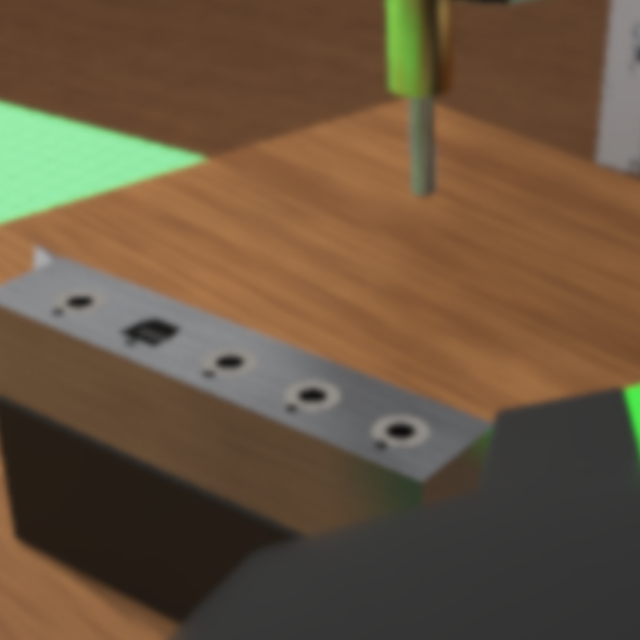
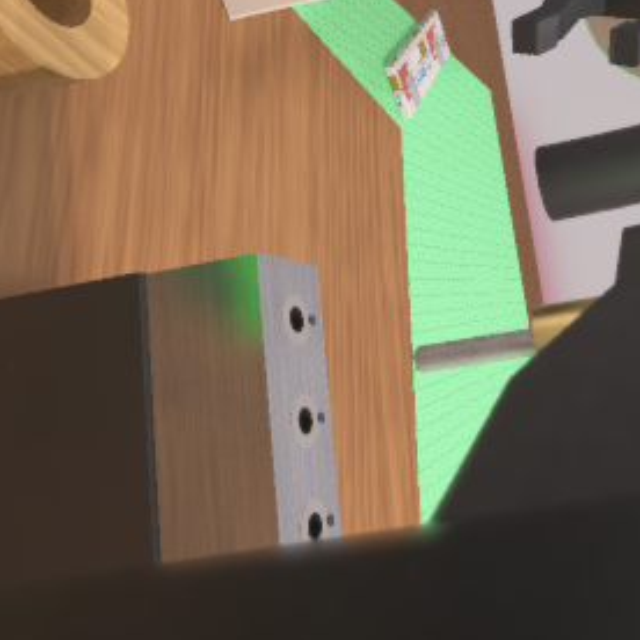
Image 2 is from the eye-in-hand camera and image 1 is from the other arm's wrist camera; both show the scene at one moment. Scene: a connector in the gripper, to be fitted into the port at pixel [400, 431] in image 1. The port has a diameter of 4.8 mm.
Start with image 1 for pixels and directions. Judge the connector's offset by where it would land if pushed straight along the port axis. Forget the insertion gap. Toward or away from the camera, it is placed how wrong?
Too far away from the camera
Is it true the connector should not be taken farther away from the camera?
Yes
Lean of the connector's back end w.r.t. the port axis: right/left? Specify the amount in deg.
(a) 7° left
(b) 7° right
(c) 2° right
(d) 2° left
d
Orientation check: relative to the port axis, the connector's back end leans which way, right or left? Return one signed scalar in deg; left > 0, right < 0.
+2
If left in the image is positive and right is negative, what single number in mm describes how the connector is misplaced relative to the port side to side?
-2.8 mm
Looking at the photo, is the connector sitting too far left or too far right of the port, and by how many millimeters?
Too far right, 2.8 mm
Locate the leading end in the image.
(423, 194)
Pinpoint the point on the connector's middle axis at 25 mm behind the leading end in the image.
(420, 40)
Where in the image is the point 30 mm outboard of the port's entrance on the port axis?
(403, 257)
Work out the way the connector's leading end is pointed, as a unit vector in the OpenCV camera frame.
[0.00, 0.81, 0.59]
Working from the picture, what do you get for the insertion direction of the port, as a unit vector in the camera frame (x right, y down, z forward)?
[-0.04, 0.83, 0.56]
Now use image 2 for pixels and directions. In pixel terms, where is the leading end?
(416, 360)
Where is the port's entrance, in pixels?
(296, 319)
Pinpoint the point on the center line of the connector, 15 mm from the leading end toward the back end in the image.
(518, 344)
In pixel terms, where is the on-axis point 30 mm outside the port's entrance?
(457, 290)
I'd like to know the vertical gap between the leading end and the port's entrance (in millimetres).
29.4 mm
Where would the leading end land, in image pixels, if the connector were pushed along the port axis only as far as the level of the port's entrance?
(226, 393)
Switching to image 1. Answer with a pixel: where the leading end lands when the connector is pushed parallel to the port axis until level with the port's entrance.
(419, 354)
